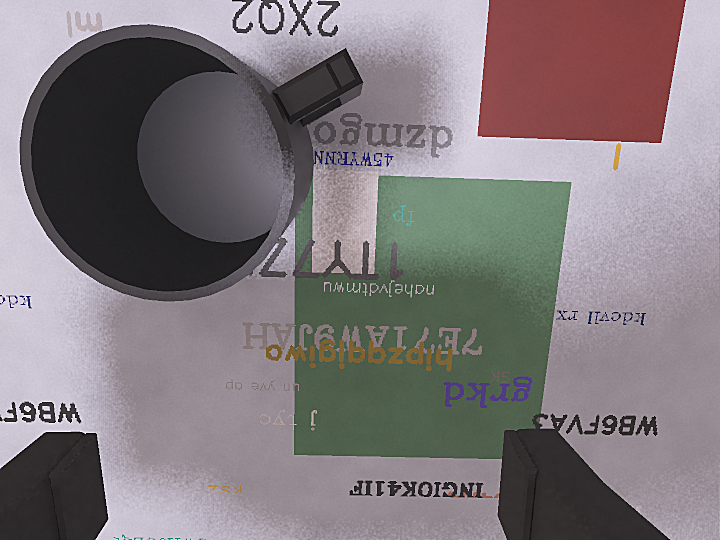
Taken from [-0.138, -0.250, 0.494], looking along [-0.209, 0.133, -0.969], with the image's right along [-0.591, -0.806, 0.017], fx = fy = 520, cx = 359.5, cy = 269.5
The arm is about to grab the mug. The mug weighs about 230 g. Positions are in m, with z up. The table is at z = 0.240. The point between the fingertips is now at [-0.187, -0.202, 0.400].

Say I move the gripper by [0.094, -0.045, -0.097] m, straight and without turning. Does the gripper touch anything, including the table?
Yes.

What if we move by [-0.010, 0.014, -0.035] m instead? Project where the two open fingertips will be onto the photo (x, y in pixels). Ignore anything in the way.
[150, 447] and [443, 444]
